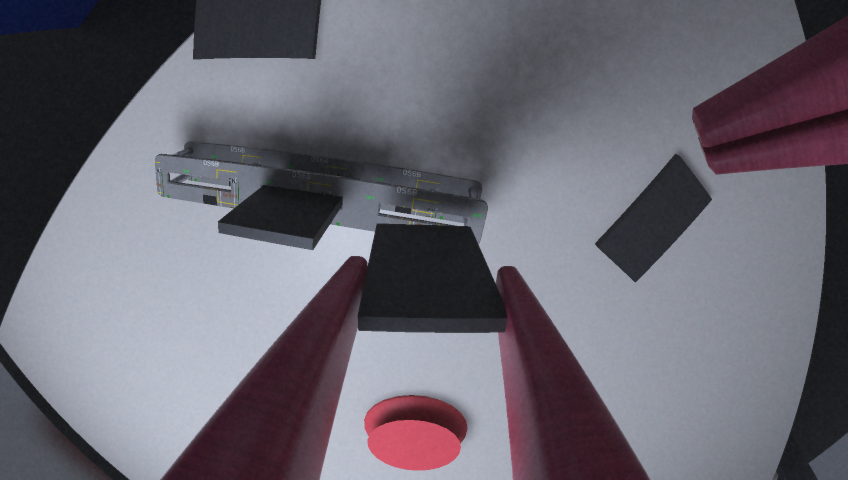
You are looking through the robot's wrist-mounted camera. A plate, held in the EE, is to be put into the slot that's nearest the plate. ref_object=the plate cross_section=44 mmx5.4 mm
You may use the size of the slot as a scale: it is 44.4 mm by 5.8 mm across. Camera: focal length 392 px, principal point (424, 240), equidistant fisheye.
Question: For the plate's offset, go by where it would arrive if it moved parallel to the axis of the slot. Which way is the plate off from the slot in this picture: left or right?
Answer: right
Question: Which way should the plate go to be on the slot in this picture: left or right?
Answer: left
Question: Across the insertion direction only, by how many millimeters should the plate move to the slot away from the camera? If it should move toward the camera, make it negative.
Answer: -1.2 mm
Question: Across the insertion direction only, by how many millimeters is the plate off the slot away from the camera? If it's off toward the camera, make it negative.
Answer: +1.2 mm
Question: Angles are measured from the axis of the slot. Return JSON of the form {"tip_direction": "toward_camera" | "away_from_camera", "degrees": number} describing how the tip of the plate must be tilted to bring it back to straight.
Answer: {"tip_direction": "toward_camera", "degrees": 4.4}
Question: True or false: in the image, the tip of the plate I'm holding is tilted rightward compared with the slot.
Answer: False
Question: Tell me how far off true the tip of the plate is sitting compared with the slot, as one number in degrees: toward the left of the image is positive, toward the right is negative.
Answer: 4.6°
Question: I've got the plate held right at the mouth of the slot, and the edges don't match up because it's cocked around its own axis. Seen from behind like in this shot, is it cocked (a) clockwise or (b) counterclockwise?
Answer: b
